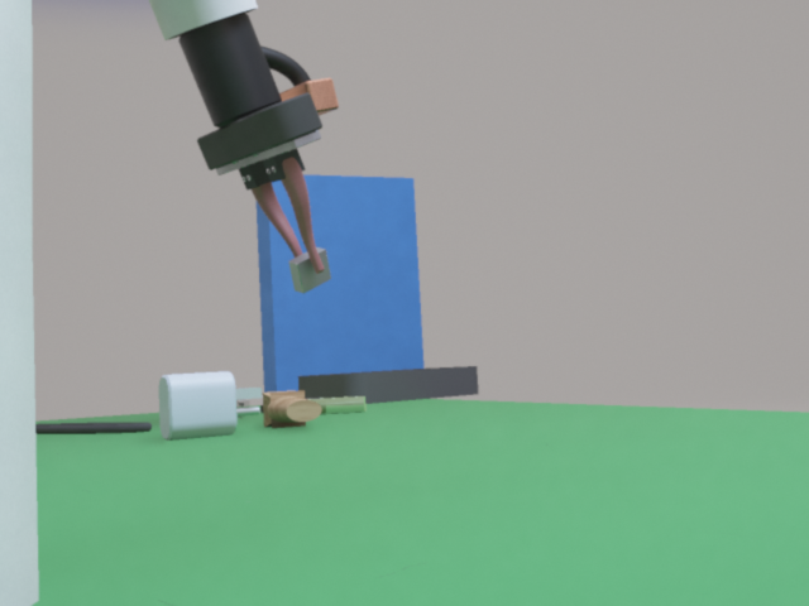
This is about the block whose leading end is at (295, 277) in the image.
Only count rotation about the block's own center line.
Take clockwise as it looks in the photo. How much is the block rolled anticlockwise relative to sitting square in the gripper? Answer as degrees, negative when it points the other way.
-18
